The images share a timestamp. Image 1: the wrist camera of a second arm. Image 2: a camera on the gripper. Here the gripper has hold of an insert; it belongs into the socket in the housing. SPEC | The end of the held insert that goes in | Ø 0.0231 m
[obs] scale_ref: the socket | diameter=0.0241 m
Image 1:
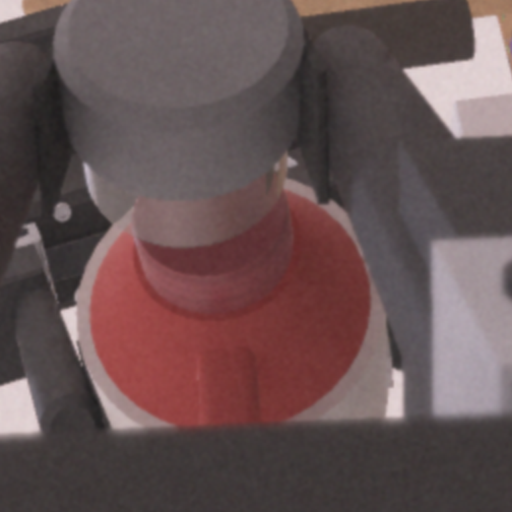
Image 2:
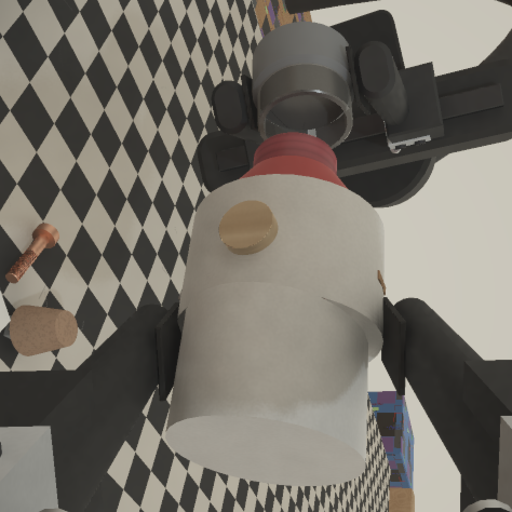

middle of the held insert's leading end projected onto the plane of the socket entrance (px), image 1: (206, 154)
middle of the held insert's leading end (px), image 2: (295, 159)
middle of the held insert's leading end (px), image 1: (208, 210)
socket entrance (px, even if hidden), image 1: (186, 164)
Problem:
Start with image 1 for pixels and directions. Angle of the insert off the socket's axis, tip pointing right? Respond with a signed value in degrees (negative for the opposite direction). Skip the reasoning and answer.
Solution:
-6
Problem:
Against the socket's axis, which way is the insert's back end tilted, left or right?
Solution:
right
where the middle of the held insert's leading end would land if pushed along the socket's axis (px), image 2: (294, 124)
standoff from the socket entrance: 12.8 mm
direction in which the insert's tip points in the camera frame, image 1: [-0.15, -0.67, -0.73]
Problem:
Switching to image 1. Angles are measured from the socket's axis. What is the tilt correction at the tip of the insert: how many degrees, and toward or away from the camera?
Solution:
2° away from the camera
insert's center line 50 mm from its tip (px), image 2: (280, 320)
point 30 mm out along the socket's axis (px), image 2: (309, 211)
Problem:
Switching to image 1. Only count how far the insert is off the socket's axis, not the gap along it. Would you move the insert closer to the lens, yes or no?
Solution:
Yes
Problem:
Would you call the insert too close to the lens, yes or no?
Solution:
No
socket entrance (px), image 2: (305, 125)
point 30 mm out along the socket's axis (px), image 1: (193, 286)
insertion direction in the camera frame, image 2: [-0.02, -0.88, 0.47]
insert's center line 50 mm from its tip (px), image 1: (244, 371)
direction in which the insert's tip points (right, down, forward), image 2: [0.09, -0.88, 0.46]
